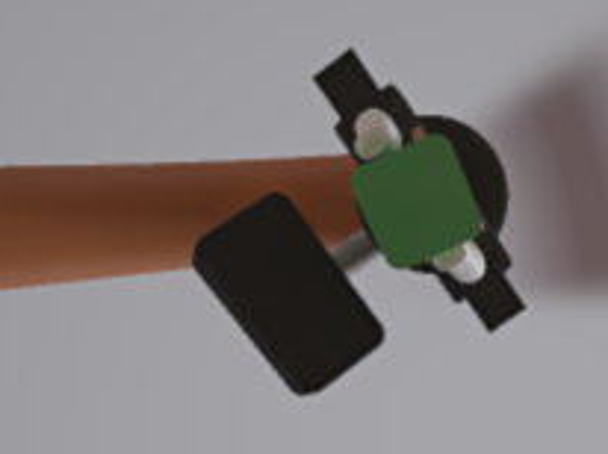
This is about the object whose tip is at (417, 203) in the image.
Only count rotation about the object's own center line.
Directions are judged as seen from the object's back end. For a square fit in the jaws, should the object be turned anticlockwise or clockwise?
Clockwise

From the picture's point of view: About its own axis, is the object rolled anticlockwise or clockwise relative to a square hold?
Clockwise

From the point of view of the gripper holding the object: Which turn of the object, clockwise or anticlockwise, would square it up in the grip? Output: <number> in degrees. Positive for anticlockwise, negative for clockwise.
-11

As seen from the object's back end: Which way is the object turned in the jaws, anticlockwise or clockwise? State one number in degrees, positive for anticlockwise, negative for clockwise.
11
